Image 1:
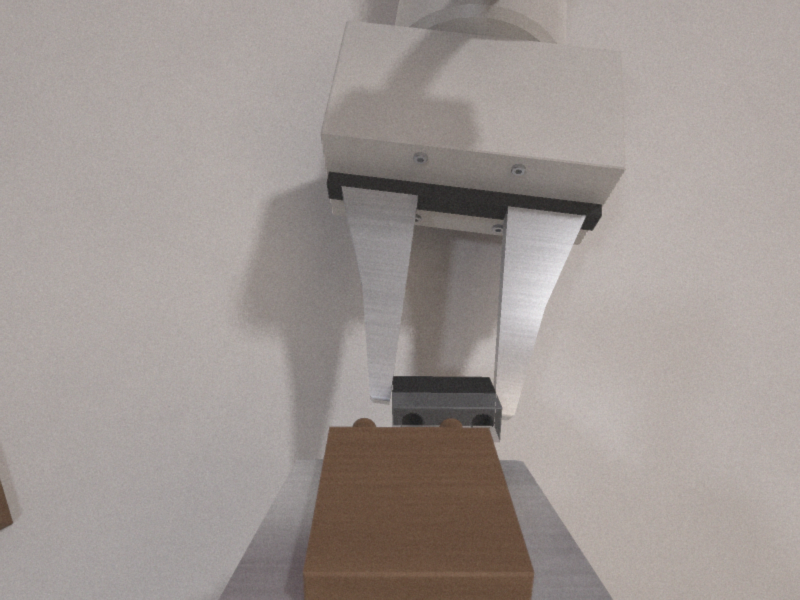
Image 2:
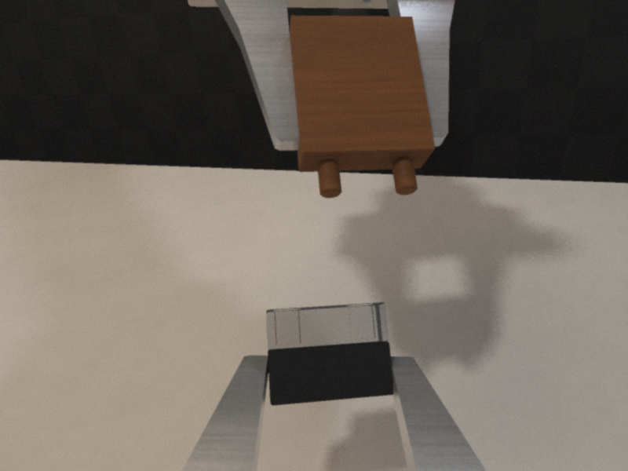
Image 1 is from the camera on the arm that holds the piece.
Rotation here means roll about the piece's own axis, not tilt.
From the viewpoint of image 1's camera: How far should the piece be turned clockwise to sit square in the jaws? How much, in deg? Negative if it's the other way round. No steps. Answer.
0
